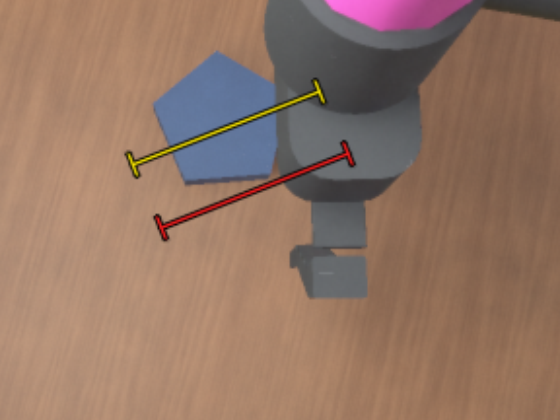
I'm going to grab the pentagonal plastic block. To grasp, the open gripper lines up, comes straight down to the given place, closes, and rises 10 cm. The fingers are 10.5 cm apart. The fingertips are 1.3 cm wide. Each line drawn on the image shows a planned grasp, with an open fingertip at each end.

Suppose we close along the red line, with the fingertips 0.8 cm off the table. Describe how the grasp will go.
A finger catches its edge, and pushes it aside.
